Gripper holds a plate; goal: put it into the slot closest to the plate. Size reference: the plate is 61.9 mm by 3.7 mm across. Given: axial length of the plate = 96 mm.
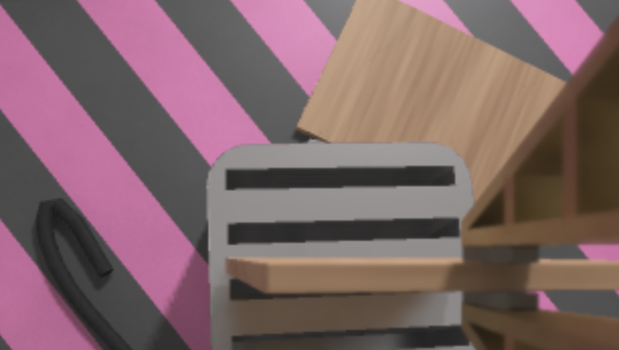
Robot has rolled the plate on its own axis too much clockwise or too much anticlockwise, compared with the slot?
clockwise
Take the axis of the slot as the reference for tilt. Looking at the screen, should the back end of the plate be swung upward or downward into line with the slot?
upward
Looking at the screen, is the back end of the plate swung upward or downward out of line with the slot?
downward
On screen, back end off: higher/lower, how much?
Lower, 9°
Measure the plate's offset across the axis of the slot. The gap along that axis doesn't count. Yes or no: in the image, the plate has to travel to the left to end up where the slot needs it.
No
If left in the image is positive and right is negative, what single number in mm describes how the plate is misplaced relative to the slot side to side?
+2 mm
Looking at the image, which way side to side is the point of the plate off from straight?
Left
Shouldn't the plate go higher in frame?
No
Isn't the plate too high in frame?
Yes
